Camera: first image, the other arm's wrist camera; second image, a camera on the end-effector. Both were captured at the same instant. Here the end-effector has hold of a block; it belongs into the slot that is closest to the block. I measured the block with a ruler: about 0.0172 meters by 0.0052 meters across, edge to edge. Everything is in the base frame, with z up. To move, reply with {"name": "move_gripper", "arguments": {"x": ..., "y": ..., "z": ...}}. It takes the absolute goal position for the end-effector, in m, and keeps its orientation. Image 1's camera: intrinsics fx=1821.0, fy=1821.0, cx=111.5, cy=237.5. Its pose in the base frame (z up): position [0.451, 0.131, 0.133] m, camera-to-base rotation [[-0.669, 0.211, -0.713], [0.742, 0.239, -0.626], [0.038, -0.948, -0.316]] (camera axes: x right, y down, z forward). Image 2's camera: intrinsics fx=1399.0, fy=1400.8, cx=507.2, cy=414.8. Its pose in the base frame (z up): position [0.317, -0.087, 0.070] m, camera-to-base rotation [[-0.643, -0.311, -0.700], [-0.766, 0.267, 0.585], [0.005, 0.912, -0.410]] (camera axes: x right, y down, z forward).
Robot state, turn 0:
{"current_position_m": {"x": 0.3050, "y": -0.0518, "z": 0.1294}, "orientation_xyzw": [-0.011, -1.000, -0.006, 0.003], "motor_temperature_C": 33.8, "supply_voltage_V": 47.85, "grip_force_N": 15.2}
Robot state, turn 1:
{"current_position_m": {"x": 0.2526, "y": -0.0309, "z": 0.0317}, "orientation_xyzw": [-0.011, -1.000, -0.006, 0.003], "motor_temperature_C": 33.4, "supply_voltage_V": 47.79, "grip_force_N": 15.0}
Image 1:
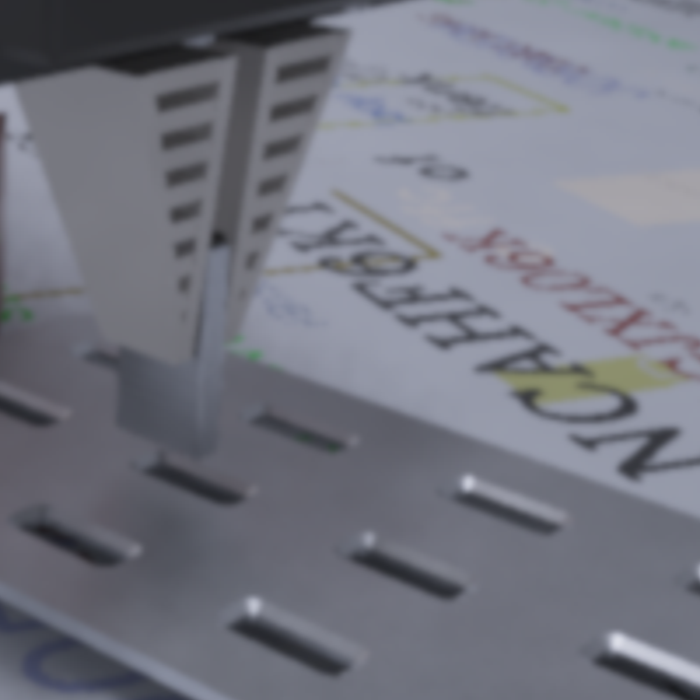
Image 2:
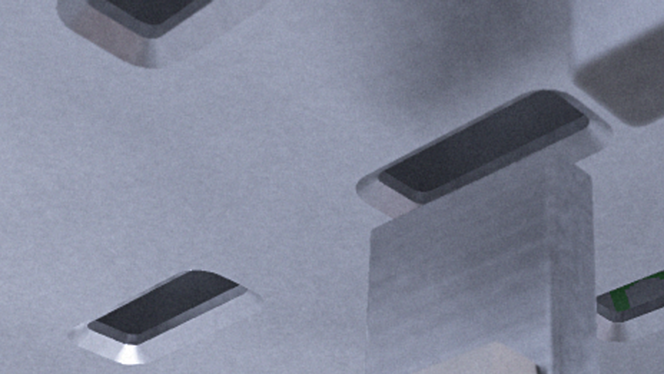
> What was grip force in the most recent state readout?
15.0 N

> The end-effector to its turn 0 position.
{"name": "move_gripper", "arguments": {"x": 0.3050, "y": -0.0518, "z": 0.1294}}

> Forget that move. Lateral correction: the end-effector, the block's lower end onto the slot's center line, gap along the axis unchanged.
{"name": "move_gripper", "arguments": {"x": 0.2490, "y": -0.0280, "z": 0.0317}}

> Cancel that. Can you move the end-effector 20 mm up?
{"name": "move_gripper", "arguments": {"x": 0.2526, "y": -0.0309, "z": 0.0517}}
